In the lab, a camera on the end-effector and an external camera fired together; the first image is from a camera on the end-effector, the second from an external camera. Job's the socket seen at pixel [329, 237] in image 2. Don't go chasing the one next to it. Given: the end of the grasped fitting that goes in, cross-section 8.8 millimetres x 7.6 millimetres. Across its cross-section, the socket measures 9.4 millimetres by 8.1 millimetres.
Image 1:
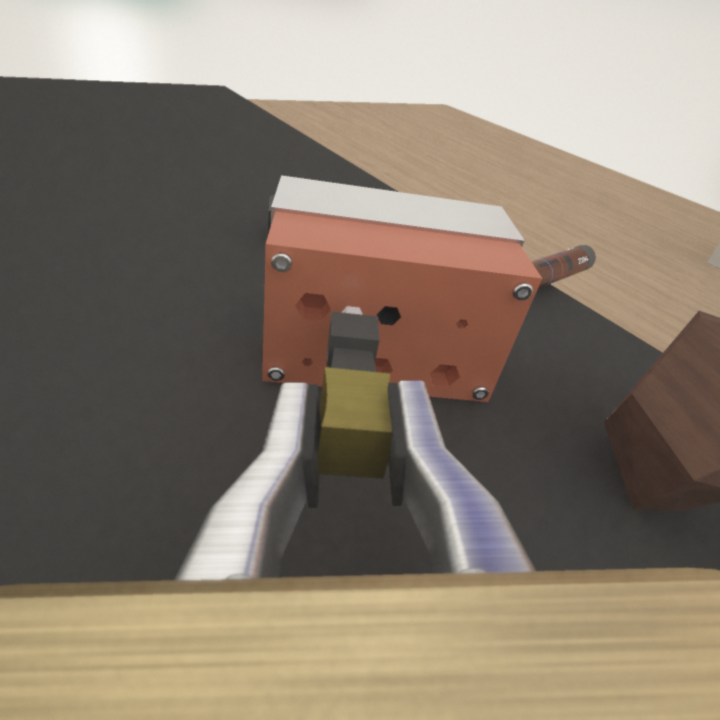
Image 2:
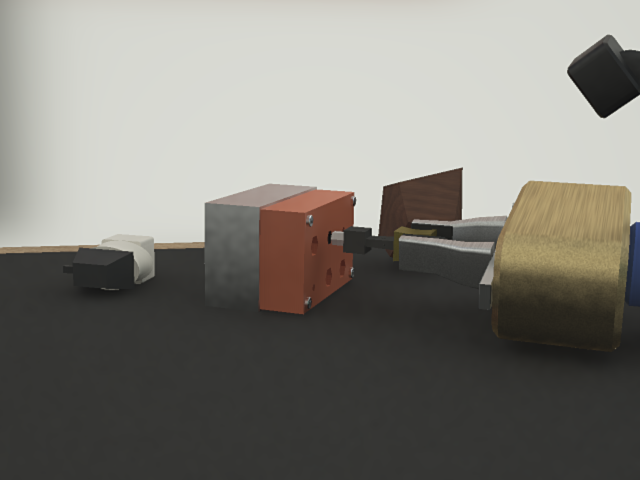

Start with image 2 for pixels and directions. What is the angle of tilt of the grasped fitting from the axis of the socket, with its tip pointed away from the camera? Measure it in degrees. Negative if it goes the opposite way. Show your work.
If it were straight, the grasped fitting would be seen about 72° from end-on
It's seen about 72° from end-on
Its tail end leans 72 - 72 = 0°
=> 0
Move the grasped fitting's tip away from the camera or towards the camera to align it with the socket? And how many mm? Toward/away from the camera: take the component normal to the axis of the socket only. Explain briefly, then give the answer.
Image 2: tip at (333, 237), socket at (329, 237)
Image 1: tip at (351, 315), socket at (388, 315)
Let g be the gap along the axis, d the offset away from image 2's camera, and s the offset downward in image 2
s ≈ 0.1 mm
In image 2 it looks 2.1 mm out along the axis: 0.95 g + 0.31 d = 2.1
In image 1 it looks -12.8 mm across the axis (right is positive): 0.88 d - 0.47 s = -12.8
Solving: g = 6.9 mm, d = -14.5 mm
=> Away, 14.5 mm
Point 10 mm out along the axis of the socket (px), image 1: (391, 331)
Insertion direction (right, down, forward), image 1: [-0.02, -0.63, 0.78]
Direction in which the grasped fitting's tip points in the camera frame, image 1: [-0.02, -0.63, 0.78]
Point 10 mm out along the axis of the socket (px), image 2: (345, 238)
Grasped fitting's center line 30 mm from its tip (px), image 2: (381, 242)
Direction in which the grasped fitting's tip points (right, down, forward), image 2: [-0.94, -0.09, 0.33]
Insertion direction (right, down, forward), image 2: [-0.94, -0.09, 0.33]
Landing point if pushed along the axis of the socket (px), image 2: (322, 236)
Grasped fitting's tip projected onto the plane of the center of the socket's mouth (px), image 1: (351, 304)
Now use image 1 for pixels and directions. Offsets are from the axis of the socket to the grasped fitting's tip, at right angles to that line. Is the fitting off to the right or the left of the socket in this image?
The left
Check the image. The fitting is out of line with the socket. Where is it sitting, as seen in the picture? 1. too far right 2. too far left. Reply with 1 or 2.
2
